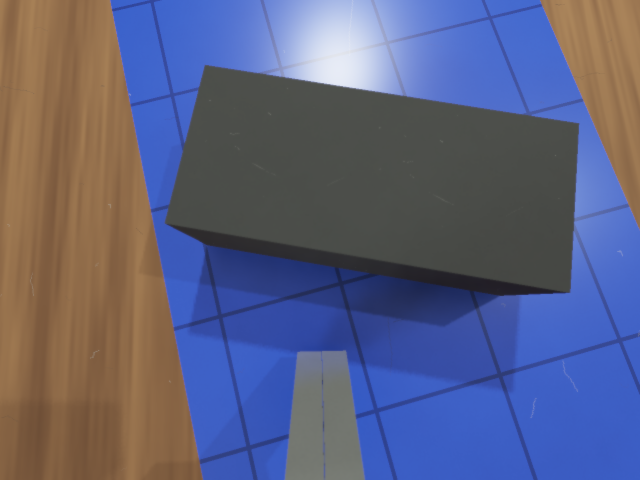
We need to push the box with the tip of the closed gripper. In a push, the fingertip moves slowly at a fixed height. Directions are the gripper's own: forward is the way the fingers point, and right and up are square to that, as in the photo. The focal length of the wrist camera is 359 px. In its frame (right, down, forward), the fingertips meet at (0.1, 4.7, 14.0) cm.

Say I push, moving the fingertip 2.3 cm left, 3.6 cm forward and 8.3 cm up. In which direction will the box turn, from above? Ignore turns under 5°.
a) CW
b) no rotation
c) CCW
a

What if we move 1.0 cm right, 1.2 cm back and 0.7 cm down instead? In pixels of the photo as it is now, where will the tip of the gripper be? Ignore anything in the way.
(350, 394)
